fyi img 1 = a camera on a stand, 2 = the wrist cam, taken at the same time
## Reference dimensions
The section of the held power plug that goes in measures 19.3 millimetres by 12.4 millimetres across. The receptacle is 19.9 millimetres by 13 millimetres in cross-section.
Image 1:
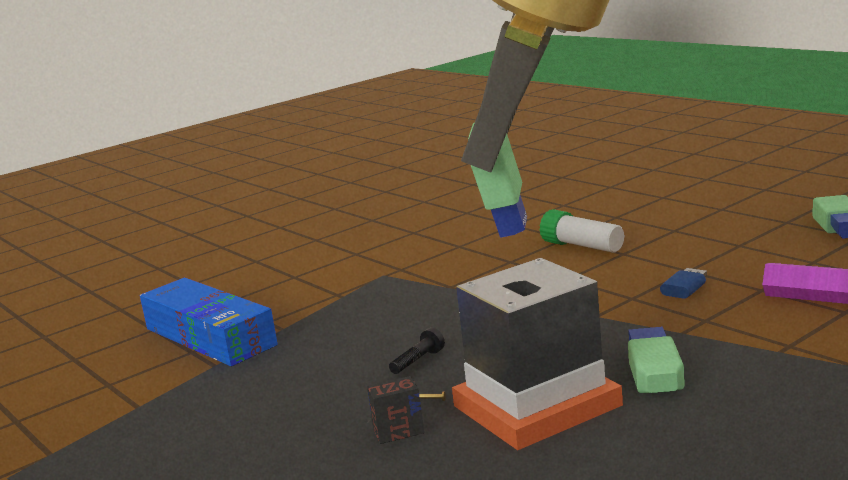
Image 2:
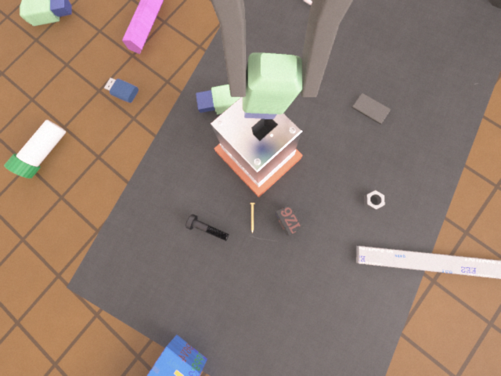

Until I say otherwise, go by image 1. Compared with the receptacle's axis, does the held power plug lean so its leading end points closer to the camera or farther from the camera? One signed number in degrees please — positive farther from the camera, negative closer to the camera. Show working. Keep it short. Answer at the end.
Leading end at (514, 226)
30 mm back along its center line: (497, 173)
If it were straight, that would be at (508, 168)
The difference has a component of 2.4 px closer to the camera
At about 0.57 px/mm, that's 2.4 / 0.57 = 4.2 mm
Its upper end leans asin(4.2 / 30) = 8° that way, so its leading end points farther from the camera
=> 8
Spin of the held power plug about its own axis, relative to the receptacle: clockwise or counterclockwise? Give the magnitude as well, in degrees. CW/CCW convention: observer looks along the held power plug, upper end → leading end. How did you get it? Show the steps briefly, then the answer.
Across its leading end, its midline runs from (502, 228) to (526, 223)
Matched to the receptacle, that would run from (504, 231) to (523, 220)
So it's rolled about 43° clockwise
=> clockwise, 43°
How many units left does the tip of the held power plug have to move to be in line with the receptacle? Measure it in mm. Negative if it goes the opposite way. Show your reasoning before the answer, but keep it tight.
Leading end at (514, 226), receptacle at (523, 287)
Gap along the axis ≈ 32.3 mm
Pushed straight in, it lands at (519, 285)
Its miss has a component of 3.0 px left
Scale that way ≈ 1.98 px/mm
Offset = 3.0 / 1.98 = 1.5 mm
=> -1.5
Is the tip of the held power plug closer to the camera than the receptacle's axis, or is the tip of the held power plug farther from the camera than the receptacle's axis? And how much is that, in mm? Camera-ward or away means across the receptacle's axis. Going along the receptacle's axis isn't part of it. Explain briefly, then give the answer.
Image 1: leading end at (514, 226), receptacle at (523, 287)
Image 2: leading end at (259, 109), receptacle at (263, 127)
Let g be the gap along the axis, d the offset away from image 1's camera, and s the offset to the right in image 1
s ≈ -1.5 mm
In image 1 it looks 31.0 mm out along the axis: 0.92 g + 0.38 d = 31.0
In image 2 it looks -2.8 mm across the axis (right is positive): -0.99 d - 0.16 s = -2.8
Solving: g = 32.4 mm, d = 3.1 mm
=> farther, 3.1 mm
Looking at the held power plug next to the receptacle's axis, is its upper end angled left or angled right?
left
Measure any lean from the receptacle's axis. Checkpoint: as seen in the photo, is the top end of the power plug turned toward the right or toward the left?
left
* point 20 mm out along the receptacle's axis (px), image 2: (263, 115)
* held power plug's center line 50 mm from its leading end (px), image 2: (275, 72)
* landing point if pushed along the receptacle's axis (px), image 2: (259, 129)
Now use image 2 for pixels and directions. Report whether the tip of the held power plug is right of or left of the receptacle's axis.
left
